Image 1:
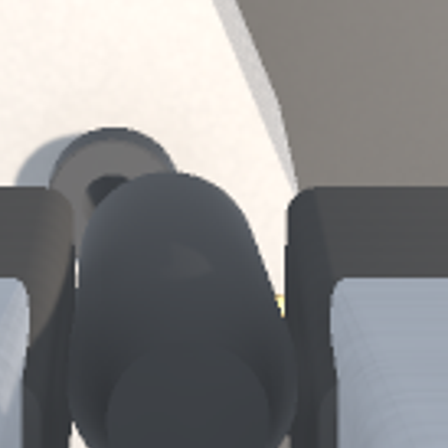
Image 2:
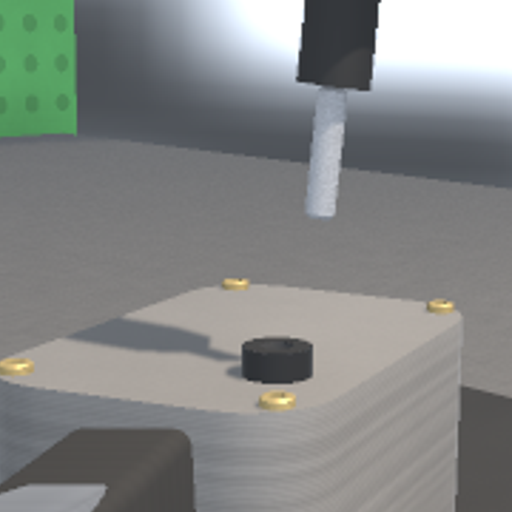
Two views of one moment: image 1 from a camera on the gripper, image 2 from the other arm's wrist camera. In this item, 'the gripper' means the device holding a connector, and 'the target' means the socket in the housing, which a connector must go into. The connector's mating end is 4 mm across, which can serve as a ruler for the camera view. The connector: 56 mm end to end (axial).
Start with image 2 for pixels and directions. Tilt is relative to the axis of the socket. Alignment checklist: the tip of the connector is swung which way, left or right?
left
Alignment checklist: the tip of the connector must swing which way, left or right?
right
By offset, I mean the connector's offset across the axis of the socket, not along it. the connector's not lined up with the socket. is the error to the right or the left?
to the right
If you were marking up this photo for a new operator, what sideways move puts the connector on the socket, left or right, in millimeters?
Left, 5.5 mm
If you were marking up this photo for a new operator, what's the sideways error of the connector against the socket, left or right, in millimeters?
Right, 5.5 mm
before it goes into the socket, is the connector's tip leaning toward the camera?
yes
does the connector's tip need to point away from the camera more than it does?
yes
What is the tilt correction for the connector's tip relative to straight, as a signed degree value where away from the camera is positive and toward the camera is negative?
+2.7°
